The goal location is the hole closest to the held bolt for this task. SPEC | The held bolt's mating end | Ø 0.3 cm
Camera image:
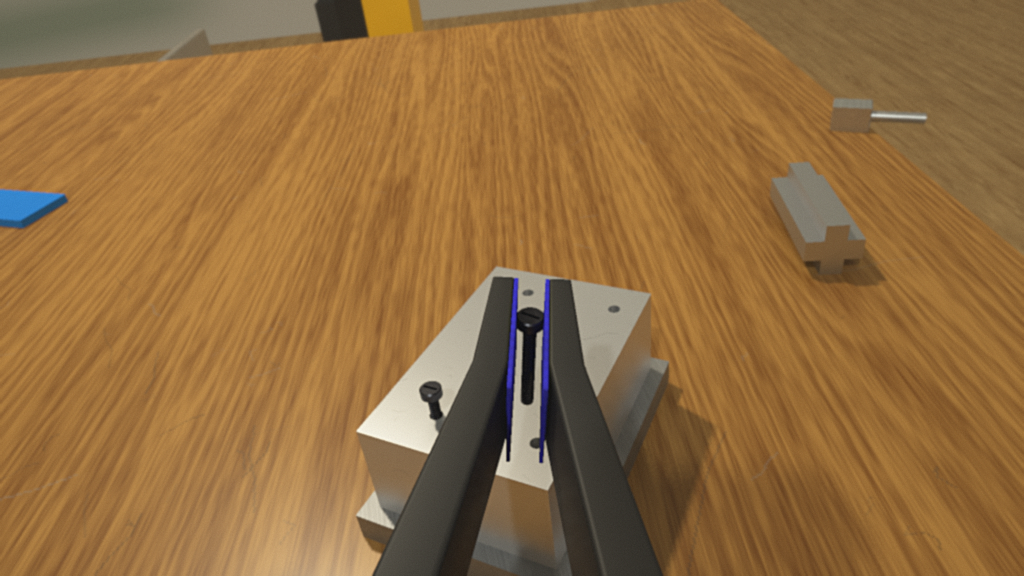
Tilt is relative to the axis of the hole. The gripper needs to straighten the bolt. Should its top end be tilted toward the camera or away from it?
away
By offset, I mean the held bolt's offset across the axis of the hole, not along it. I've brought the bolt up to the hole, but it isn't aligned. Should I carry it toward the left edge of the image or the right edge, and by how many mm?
The right edge, 1.1 mm
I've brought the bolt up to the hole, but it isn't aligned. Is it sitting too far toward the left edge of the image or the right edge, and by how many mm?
The left edge, 1.1 mm
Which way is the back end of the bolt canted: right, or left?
It's canted right.
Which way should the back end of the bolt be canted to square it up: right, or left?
It should be canted left.
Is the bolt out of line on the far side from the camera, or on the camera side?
On the camera side, 4.6 mm.
